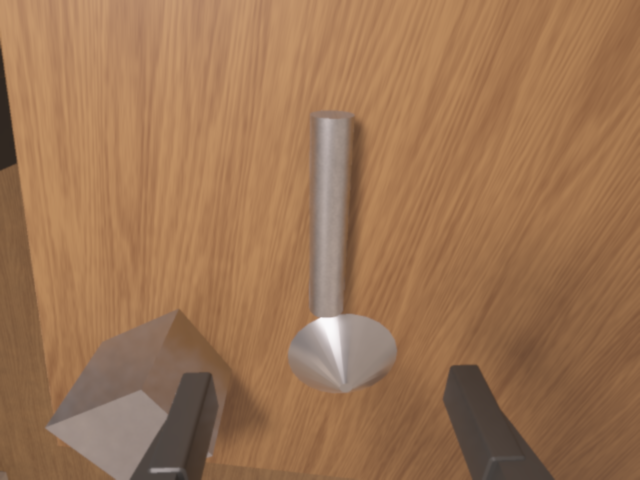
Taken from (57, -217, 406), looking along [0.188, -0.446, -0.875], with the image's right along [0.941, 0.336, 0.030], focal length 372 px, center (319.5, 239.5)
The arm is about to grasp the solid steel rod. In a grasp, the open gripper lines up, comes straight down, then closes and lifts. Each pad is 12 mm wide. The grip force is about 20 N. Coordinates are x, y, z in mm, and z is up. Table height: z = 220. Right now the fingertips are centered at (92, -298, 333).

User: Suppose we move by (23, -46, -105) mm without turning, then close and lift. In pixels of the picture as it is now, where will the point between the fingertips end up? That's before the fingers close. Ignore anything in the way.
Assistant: (331, 299)

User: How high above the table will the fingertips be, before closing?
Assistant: 8 mm

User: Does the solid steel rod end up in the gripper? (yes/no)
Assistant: yes

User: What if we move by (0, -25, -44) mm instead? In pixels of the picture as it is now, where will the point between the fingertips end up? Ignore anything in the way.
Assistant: (304, 339)

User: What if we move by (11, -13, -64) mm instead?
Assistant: (335, 292)

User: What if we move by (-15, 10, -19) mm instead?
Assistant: (294, 303)

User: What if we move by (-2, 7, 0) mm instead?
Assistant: (333, 367)
